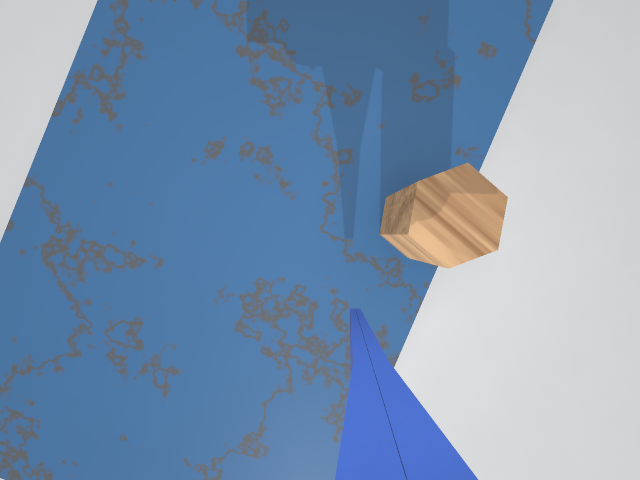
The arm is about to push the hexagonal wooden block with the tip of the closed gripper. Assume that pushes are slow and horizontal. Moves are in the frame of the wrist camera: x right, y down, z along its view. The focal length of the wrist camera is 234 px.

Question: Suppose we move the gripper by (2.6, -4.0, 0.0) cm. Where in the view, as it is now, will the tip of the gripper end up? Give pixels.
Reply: (411, 224)

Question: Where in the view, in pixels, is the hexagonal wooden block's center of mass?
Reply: (432, 219)

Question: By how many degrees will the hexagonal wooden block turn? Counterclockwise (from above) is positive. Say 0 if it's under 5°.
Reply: -12
